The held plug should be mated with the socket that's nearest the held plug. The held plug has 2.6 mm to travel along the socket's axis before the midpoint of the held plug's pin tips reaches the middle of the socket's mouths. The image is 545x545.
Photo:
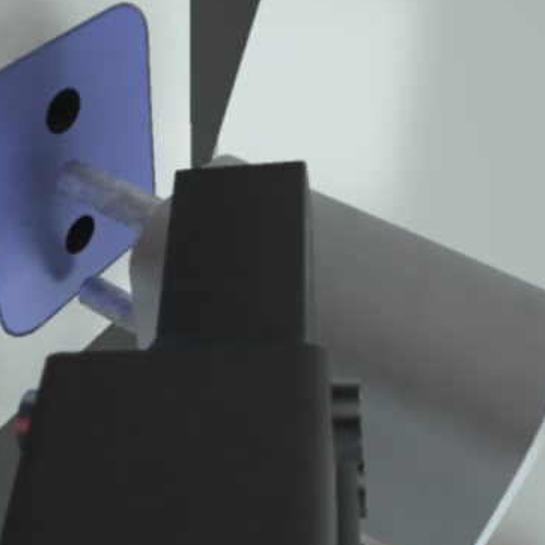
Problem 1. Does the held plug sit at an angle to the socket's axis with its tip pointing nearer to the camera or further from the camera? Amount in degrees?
0°

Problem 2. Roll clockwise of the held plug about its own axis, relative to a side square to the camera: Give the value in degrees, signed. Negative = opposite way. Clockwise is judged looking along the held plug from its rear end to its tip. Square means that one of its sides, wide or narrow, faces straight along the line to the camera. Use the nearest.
36

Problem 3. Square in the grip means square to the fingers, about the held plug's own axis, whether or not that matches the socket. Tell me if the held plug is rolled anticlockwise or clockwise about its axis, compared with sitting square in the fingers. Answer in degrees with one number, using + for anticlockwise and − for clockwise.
-17

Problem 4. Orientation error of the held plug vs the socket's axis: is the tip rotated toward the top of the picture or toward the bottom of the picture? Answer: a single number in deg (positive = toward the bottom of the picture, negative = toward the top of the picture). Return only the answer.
1

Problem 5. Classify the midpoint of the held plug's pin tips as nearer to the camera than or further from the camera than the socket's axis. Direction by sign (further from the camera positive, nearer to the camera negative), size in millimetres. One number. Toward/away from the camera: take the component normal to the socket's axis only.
3.1

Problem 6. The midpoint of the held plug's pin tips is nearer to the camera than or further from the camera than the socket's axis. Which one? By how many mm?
further, 3.1 mm

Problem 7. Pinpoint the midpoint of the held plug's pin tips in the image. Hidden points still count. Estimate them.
(77, 235)

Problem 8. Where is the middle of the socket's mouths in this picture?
(72, 176)

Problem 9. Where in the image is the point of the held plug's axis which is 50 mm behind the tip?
(459, 428)

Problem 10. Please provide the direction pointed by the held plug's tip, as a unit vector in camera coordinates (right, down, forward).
[-0.85, -0.38, 0.37]

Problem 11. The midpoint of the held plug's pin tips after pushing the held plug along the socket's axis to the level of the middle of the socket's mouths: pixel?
(62, 226)

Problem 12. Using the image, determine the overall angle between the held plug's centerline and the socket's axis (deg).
1°
